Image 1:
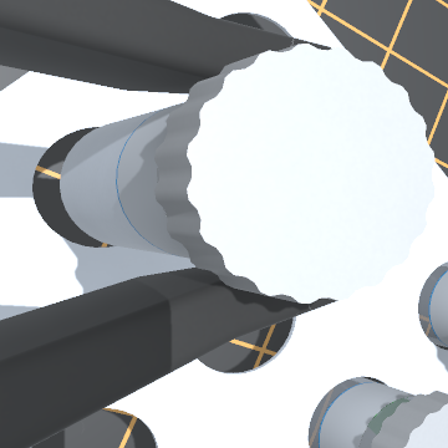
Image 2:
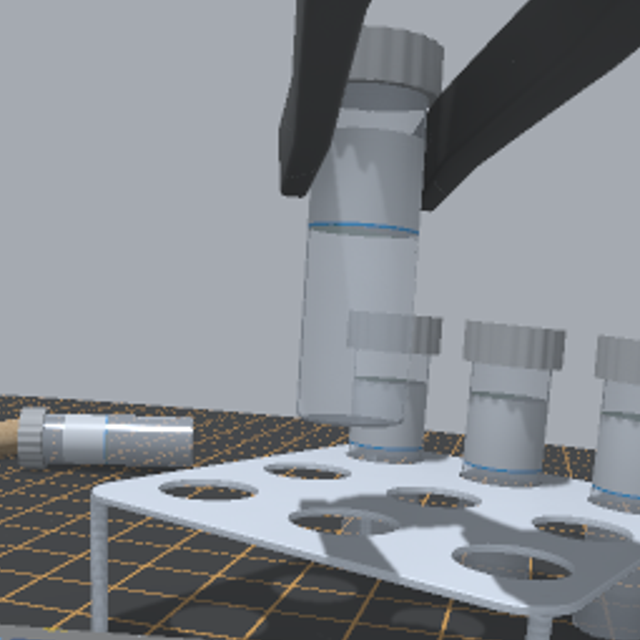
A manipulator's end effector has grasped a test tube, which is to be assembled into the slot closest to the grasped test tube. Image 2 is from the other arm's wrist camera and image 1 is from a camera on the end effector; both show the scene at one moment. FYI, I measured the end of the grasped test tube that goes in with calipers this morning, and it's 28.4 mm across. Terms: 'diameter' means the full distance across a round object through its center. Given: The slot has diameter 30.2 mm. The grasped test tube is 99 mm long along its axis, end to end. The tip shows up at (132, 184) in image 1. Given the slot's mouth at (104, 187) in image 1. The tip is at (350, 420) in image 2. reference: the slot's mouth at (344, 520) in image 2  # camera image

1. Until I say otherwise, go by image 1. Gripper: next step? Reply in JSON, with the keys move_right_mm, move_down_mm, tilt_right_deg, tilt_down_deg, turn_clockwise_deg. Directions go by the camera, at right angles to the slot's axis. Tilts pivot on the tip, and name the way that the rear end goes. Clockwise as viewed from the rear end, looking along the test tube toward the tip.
{"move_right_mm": -0.1, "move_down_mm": 0.4, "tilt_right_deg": 0, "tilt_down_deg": 0, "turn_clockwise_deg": 0}
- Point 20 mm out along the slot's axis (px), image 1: (124, 186)
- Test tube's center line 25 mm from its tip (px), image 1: (164, 182)
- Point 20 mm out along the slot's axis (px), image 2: (349, 446)
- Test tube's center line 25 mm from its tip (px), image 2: (356, 324)
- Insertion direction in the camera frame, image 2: [-0.07, 0.96, 0.27]
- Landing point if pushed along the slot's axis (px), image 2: (342, 520)
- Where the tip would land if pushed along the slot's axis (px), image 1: (104, 185)
